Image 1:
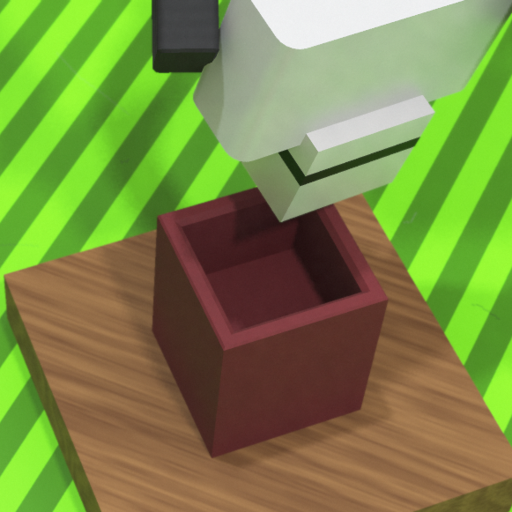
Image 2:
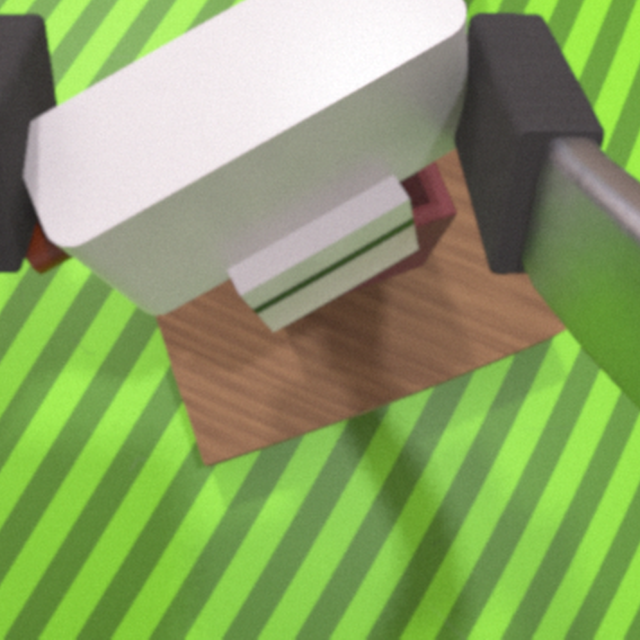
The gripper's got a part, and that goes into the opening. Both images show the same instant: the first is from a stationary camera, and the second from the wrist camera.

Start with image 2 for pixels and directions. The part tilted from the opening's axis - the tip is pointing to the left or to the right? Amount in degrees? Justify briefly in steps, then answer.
Tip at [308, 227]
30 mm back along its center line: [266, 142]
If it were straight, that would be at [318, 155]
The difference has a component of 53.9 px to the left
At about 8.54 px/mm, that's 53.9 / 8.54 = 6.3 mm
Its upper end leans asin(6.3 / 30) = 12° that way, so its tip points to the right
Final answer: 12° right
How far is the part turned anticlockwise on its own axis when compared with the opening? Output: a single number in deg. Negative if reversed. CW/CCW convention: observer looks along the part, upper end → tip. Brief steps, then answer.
Across its tip, its midline runs from [242, 264] to [374, 189]
Matched to the opening, that would run from [238, 254] to [379, 198]
So it's rolled about 9° anticlockwise
Final answer: 9
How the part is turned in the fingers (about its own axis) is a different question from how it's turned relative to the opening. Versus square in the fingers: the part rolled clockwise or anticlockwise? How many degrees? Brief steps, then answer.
Across its tip, its midline runs from [242, 264] to [374, 189]
Square in the fingers, that would run from [234, 232] to [384, 221]
So it's rolled about 27° anticlockwise
Final answer: 27° anticlockwise
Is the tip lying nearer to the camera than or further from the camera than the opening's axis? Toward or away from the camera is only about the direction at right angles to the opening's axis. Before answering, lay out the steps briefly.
Image 2: tip at [308, 227], opening at [337, 159]
Image 1: tip at [300, 152], opening at [271, 255]
Let g be the gap along the axis, d the offset away from image 2's camera, and s the offset to the right in image 2
s ≈ -2.7 mm
In image 2 it looks -10.7 mm out along the axis: 0.35 g + 0.93 d + 0.02 s = -10.7
In image 1 it looks 18.4 mm out along the axis: 0.61 g - 0.8 d - 0.01 s = 18.4
Solving: g = 10.1 mm, d = -15.3 mm
Final answer: Nearer
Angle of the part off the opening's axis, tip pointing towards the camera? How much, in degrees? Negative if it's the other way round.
2
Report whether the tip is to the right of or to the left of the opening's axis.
Left
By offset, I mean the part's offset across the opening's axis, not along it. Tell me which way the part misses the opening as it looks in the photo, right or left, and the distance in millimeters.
Left, 2.7 millimeters
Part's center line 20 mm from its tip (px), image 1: [337, 80]
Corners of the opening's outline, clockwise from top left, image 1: [181, 223], [305, 186], [362, 288], [234, 328]
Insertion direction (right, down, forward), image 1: [-0.01, 0.57, 0.82]
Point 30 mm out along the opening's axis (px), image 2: [352, 80]
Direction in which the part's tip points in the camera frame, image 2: [0.20, 0.45, 0.87]
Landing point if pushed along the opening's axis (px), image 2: [306, 244]
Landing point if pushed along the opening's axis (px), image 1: [294, 190]
